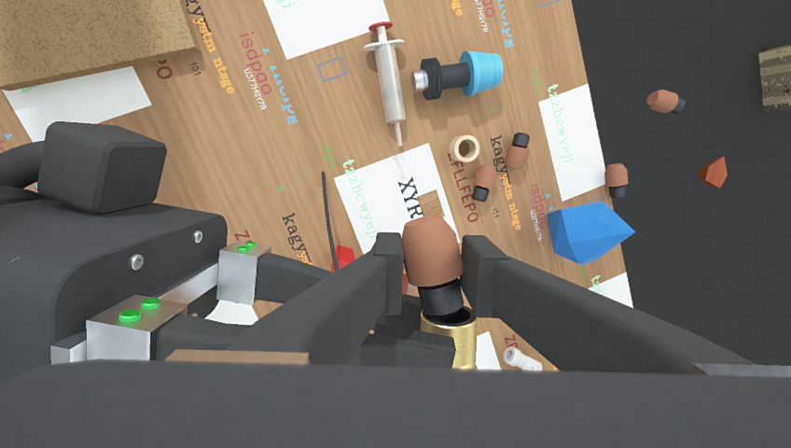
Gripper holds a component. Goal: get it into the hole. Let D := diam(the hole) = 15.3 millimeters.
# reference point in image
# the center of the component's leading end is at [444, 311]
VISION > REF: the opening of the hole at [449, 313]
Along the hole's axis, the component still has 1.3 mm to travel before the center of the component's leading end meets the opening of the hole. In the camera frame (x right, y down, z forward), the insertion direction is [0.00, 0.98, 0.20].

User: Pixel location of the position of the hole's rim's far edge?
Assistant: [449, 305]

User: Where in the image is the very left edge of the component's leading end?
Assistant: [430, 313]

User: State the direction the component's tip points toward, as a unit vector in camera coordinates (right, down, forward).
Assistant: [0.24, 0.96, 0.17]

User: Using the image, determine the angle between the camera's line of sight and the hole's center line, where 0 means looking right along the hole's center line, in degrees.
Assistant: 65°

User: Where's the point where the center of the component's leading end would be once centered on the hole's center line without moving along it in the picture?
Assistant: [449, 310]

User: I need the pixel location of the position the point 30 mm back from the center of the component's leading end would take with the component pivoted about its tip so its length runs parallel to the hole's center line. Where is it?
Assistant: [446, 229]

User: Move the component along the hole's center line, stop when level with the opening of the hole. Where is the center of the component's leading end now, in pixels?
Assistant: [444, 315]

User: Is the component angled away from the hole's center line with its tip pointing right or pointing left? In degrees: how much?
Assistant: Right, 14°

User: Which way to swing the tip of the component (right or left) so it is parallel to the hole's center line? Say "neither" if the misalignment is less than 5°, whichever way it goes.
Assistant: Left

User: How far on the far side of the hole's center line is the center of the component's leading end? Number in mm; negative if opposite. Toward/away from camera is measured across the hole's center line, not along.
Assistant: -1.2

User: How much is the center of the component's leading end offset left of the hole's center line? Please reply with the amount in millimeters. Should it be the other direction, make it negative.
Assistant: 1.6

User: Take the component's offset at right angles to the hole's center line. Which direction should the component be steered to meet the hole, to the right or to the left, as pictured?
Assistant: It should be steered to the right.
